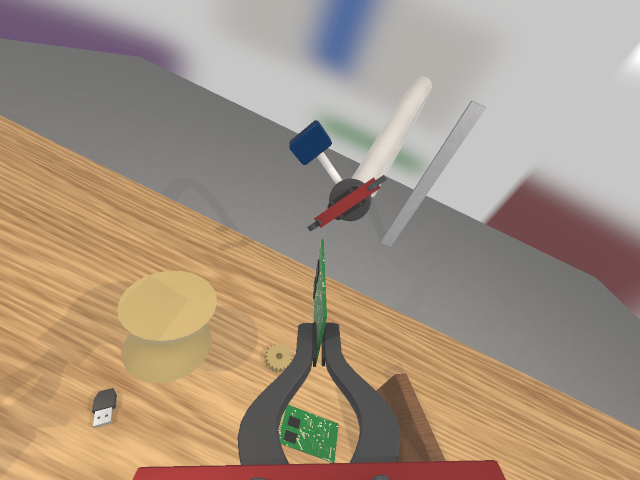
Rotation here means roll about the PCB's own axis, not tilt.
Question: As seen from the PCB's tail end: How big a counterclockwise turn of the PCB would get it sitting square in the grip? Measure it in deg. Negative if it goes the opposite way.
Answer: 8
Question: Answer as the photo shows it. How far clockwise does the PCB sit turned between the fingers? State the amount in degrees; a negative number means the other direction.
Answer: 8
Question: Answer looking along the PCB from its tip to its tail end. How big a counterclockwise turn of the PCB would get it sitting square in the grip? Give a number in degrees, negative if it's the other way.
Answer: -8
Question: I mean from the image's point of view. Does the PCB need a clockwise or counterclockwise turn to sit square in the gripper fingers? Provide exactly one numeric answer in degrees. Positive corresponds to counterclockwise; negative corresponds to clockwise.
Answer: 8
